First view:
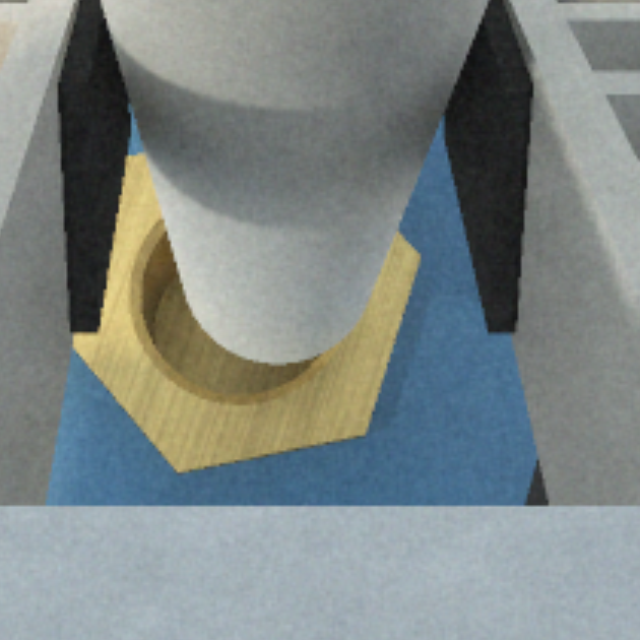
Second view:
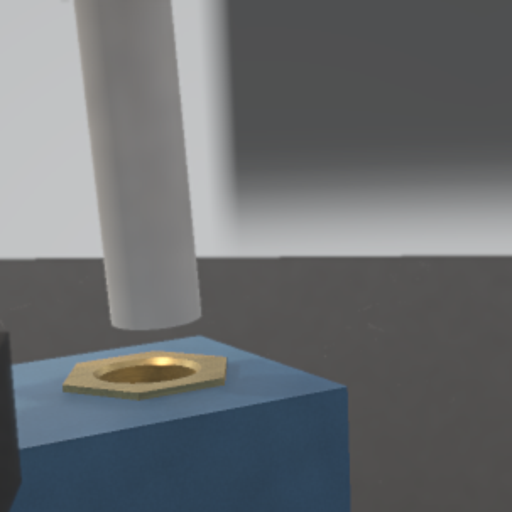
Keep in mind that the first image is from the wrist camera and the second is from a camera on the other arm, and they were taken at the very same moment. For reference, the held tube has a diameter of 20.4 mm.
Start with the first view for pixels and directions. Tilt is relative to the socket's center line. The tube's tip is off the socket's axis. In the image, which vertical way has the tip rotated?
Up

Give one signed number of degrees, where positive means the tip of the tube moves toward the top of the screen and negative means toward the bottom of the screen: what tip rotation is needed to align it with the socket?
-2.9

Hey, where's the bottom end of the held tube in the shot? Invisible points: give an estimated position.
(277, 266)

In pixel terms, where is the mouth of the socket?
(240, 291)

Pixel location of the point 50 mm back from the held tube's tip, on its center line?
(283, 156)

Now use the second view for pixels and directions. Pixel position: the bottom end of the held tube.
(156, 318)

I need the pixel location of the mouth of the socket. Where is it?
(147, 370)

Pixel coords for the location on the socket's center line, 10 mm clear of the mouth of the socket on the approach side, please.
(144, 327)

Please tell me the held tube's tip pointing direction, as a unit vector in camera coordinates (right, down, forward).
[0.08, 0.95, 0.29]

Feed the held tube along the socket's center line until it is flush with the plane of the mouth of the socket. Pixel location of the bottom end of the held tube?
(160, 372)

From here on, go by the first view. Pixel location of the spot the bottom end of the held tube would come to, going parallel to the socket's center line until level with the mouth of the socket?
(276, 290)
